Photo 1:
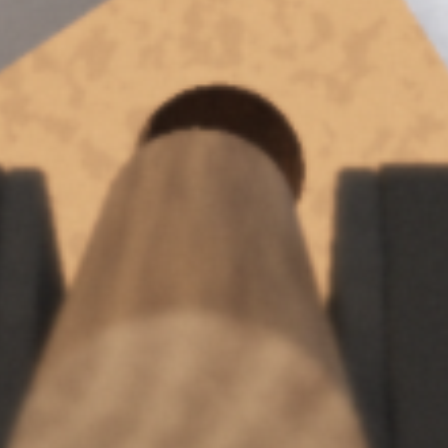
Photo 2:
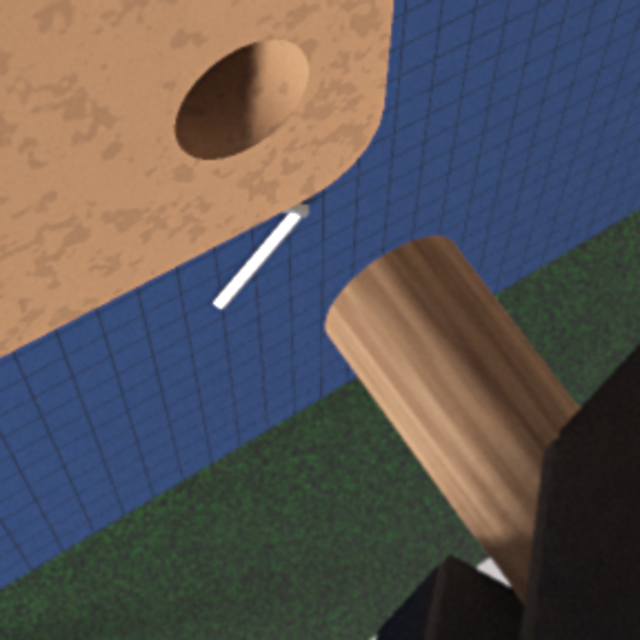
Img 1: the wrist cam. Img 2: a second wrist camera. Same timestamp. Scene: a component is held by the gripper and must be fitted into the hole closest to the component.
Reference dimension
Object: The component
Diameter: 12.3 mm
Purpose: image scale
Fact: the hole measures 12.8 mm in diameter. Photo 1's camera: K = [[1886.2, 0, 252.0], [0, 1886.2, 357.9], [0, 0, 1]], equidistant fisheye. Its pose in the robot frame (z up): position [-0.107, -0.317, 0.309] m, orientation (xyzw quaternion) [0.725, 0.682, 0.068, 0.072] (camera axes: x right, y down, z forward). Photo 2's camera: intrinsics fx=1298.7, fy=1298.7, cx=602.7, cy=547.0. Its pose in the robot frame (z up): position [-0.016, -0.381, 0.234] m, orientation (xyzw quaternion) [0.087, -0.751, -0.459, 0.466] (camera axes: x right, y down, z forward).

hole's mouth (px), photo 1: (217,171)
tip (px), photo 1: (199,227)
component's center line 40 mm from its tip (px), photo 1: (192,382)
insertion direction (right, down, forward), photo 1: [0.00, -0.20, 0.98]
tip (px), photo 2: (392,290)
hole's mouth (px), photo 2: (243,101)
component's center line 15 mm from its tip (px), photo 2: (502,438)
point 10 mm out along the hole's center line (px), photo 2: (314,190)
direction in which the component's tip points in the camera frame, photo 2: [-0.59, -0.79, 0.16]
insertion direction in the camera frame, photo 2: [-0.62, -0.77, 0.14]
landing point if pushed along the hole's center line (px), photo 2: (234,94)
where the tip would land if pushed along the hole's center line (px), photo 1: (207,189)
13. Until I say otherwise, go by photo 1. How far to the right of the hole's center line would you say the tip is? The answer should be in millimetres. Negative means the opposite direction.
-0.8
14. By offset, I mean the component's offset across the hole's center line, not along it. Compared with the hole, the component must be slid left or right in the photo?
Right
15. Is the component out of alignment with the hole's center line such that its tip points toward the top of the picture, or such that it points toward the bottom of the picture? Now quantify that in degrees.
up, 2°
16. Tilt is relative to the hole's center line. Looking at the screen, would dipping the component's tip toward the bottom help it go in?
Yes
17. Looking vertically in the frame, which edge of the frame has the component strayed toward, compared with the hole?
The bottom edge
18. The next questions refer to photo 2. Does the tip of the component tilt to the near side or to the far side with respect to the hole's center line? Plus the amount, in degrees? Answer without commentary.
far side, 1°
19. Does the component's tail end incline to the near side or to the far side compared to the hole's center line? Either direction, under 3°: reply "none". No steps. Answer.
none
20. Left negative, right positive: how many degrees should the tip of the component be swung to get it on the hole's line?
-2°
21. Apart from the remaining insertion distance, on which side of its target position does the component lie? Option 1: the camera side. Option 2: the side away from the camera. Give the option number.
1
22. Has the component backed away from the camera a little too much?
No
